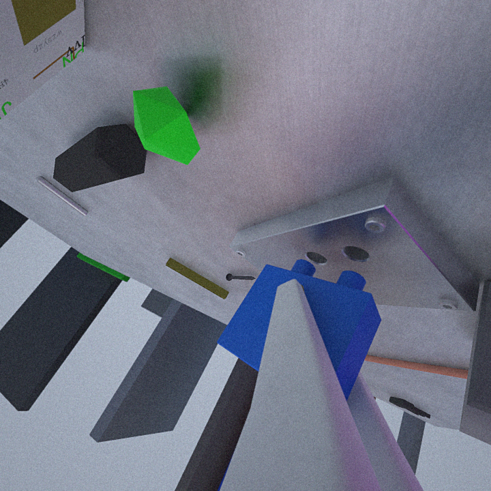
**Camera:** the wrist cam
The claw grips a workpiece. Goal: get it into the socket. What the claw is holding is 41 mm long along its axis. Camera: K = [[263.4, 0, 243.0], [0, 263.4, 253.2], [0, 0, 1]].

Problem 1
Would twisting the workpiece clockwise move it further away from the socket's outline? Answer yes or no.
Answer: Yes

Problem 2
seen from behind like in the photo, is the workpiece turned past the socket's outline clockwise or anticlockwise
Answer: clockwise

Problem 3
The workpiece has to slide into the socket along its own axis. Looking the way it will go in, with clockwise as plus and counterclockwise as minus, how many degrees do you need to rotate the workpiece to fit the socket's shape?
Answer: -21°

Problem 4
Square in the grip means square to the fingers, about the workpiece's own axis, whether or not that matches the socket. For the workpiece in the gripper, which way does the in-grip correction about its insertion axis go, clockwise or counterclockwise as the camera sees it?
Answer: counterclockwise

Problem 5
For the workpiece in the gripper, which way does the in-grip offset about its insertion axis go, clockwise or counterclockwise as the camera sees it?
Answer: clockwise

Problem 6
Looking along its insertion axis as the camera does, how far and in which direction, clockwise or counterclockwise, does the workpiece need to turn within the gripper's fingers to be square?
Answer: It needs to turn 9° counterclockwise in the fingers.

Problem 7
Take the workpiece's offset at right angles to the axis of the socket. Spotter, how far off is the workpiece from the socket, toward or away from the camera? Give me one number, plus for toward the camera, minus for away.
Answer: +2.6 mm

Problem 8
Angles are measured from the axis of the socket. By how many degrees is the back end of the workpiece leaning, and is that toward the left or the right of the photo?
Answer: 6°, toward the left.

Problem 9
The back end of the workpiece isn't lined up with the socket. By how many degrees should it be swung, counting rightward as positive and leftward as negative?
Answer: +6°

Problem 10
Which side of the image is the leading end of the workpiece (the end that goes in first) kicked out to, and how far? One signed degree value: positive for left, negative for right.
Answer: -6°
